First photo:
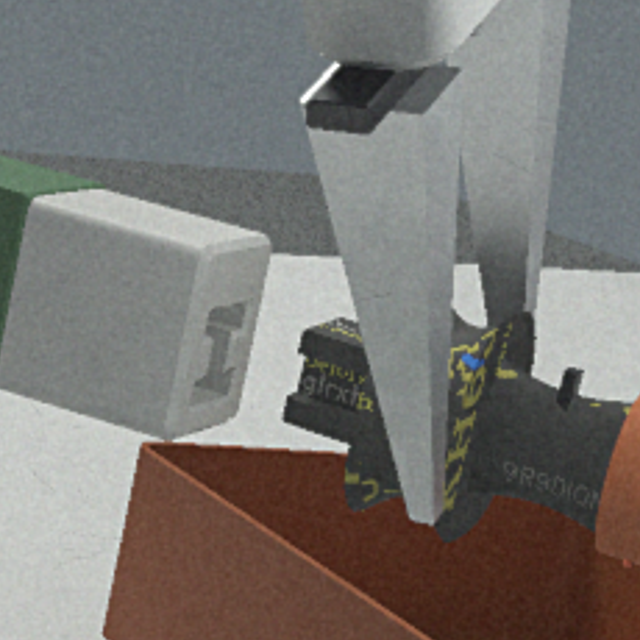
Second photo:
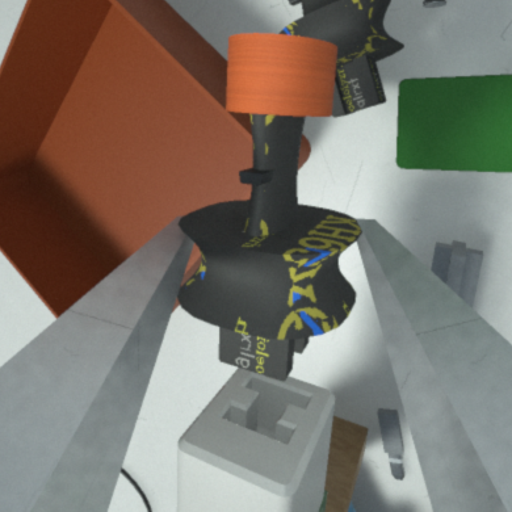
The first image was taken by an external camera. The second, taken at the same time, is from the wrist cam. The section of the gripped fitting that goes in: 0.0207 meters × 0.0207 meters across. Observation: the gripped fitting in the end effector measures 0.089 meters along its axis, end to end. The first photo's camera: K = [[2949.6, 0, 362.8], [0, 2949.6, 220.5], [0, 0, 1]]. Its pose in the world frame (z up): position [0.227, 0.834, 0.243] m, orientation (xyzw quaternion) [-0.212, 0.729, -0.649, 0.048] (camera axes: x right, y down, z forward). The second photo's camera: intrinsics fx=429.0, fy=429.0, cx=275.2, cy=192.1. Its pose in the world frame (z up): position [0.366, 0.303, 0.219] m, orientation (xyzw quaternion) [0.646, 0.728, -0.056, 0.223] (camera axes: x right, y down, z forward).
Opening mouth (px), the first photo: (221, 355)
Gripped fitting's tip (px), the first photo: (309, 367)
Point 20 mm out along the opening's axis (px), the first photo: (305, 380)
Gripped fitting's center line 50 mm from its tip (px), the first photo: (527, 439)
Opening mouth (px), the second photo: (267, 404)
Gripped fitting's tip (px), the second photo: (265, 353)
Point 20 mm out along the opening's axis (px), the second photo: (271, 349)
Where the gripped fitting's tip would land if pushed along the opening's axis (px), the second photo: (261, 409)
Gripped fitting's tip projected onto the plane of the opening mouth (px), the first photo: (225, 343)
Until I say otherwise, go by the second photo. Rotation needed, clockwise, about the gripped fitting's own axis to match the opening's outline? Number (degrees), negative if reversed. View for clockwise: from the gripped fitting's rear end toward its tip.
+1
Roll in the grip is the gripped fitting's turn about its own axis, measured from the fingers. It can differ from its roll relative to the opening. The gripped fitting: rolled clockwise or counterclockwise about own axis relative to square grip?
Clockwise
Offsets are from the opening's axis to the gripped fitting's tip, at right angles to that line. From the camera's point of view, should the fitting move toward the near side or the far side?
Toward the far side.
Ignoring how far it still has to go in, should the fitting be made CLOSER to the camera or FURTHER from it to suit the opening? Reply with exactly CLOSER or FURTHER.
FURTHER
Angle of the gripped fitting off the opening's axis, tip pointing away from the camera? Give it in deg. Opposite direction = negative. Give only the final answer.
-2
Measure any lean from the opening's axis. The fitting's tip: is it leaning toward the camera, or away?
toward
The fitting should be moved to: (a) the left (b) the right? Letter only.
b
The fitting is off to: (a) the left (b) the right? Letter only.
a
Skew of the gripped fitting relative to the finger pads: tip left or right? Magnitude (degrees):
Left, 2°
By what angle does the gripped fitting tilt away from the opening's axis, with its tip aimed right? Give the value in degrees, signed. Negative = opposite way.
0
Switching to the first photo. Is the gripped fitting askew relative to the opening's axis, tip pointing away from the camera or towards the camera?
Towards
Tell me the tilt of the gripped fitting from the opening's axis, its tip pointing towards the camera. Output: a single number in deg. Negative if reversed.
+2
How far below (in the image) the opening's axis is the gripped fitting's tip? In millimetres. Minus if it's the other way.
-2.8
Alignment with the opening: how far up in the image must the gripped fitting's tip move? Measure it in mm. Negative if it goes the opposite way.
-2.8
